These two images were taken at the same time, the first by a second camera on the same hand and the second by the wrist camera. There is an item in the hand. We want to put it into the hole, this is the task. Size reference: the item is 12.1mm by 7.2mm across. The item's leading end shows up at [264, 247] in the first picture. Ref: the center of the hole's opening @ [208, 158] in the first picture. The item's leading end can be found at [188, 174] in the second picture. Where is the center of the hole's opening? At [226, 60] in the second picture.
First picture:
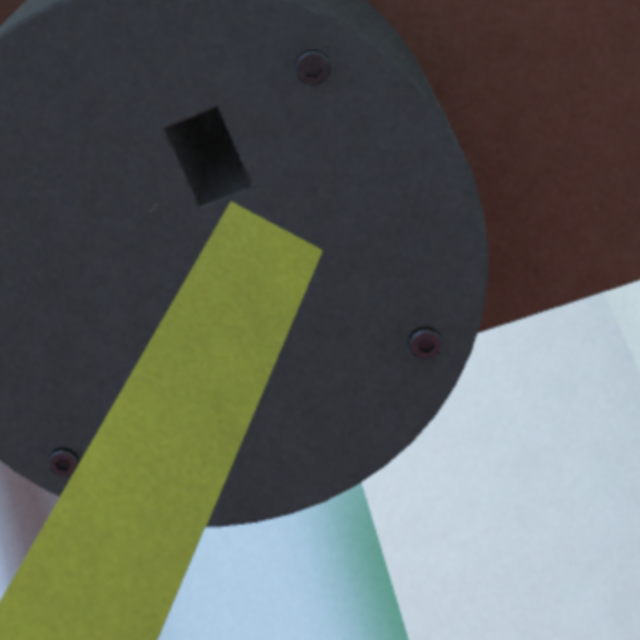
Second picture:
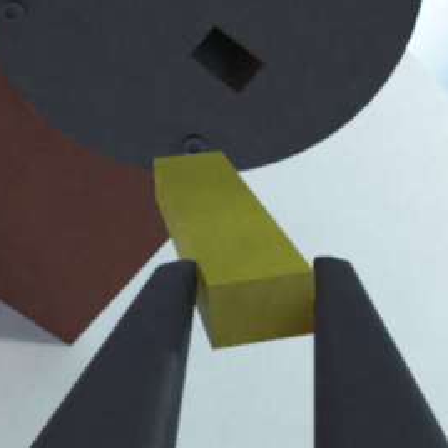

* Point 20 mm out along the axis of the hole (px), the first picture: [201, 205]
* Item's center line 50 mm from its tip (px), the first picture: [110, 554]
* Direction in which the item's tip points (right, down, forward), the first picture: [0.37, -0.48, 0.80]
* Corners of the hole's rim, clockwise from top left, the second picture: [215, 25], [264, 64], [237, 93], [188, 55]
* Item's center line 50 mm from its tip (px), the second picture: [230, 249]
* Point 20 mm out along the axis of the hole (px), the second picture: [225, 97]
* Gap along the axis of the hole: 40.2 mm
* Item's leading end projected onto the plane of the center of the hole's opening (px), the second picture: [196, 86]
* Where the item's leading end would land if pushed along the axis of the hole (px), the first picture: [264, 143]
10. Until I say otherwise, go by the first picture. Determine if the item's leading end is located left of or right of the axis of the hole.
Right
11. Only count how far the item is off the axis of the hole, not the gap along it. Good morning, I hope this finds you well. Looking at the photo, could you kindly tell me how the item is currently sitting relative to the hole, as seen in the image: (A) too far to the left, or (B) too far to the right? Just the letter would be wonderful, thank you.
B
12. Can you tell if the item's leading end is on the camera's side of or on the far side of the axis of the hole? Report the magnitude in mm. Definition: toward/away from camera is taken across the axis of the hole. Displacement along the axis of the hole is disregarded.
Camera's side, 3.0 mm
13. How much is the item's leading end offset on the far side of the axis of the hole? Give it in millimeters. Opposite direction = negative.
-3.0
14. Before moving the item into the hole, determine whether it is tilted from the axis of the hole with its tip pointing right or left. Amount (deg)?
Right, 14°
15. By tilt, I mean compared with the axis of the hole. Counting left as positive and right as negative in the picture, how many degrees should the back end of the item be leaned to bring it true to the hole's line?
-14°
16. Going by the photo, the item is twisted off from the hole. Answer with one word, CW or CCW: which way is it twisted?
CCW
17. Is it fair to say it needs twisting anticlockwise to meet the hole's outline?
No
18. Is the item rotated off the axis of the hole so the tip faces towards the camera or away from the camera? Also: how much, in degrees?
Towards, 11°
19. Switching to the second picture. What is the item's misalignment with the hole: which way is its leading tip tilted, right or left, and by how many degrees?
Left, 8 degrees
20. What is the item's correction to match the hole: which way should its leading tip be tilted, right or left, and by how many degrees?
Right, 8 degrees
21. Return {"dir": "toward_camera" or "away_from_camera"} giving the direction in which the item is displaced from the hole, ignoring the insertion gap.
{"dir": "away_from_camera"}
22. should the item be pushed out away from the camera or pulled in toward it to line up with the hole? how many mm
pulled in toward the camera, 6.4 mm
